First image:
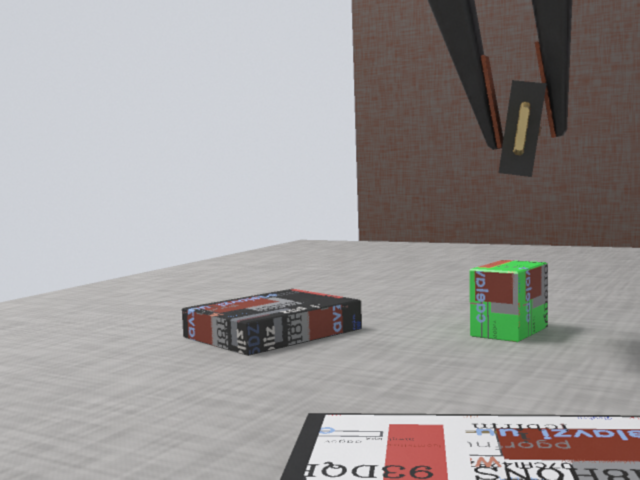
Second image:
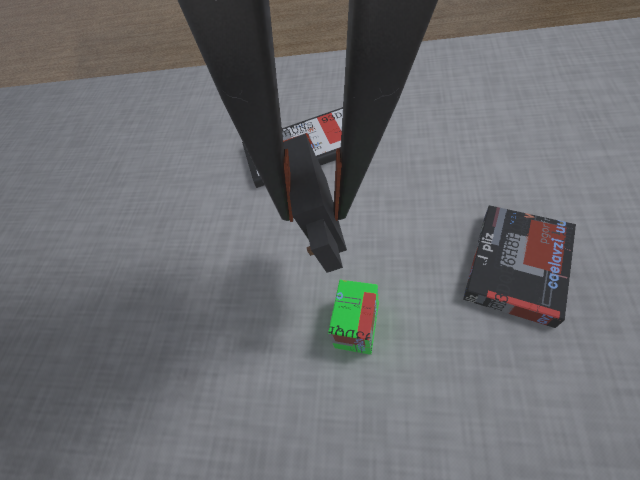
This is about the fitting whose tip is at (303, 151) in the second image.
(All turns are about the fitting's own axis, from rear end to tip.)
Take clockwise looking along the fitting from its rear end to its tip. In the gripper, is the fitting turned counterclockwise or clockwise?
counterclockwise
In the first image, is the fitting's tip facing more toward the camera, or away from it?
toward
